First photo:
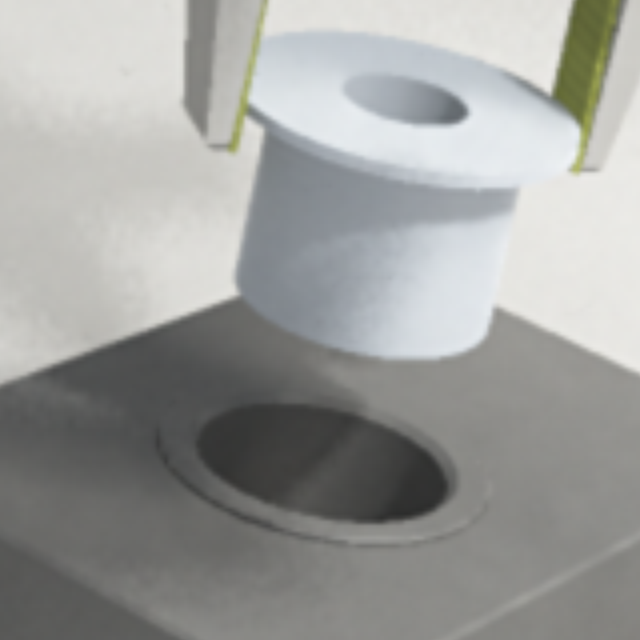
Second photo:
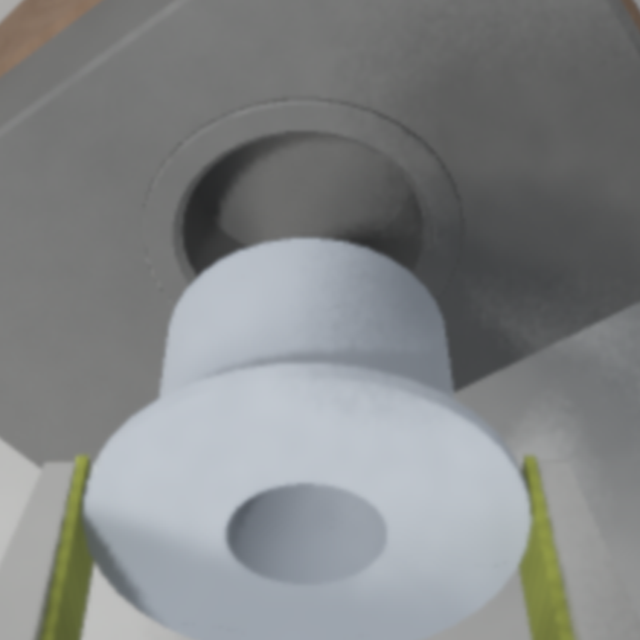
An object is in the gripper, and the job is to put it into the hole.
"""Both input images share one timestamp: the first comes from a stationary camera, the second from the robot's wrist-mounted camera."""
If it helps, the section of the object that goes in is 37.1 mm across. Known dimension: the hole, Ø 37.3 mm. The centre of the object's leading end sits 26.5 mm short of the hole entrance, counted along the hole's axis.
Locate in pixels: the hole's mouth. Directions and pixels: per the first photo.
[324, 455]

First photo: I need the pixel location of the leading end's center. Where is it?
[361, 298]

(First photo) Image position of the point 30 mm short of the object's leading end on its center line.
[404, 106]

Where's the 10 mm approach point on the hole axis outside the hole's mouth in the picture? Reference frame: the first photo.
[337, 394]

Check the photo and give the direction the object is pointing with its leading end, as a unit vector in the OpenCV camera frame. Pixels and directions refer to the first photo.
[-0.20, 0.92, 0.33]

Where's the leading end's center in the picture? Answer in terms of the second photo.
[306, 348]

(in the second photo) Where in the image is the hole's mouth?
[302, 242]

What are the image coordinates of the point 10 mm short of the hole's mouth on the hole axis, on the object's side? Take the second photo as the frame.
[303, 283]

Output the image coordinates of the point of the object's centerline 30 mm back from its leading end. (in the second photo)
[306, 529]

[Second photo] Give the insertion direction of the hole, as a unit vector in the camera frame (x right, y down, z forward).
[0.00, -0.64, 0.76]

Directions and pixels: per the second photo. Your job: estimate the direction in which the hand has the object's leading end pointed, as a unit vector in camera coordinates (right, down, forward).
[0.01, -0.64, 0.77]

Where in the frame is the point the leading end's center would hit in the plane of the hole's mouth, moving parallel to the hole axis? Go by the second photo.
[306, 229]

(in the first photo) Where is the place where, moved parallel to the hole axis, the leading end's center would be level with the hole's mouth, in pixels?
[325, 463]

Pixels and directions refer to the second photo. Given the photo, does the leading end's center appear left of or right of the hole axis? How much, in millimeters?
Right, 0.5 mm

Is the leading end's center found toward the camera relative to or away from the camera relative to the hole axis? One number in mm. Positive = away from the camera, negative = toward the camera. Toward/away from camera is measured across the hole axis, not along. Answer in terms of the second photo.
-2.4

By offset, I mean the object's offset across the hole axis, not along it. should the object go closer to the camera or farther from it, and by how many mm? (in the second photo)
farther from the camera, 2.4 mm
